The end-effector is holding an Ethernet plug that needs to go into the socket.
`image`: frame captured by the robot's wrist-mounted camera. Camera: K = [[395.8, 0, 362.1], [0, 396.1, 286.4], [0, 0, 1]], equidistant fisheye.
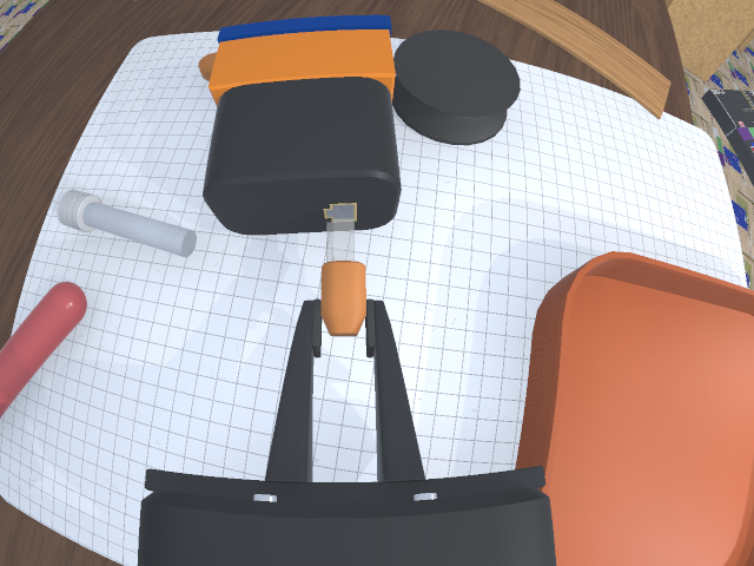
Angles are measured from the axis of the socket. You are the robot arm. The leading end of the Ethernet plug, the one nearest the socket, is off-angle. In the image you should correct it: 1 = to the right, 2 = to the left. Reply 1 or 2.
2
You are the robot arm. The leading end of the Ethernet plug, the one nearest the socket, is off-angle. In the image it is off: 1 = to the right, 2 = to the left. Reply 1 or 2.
1
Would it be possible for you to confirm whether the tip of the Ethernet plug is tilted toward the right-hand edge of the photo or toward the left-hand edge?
It is tilted toward the right-hand edge.
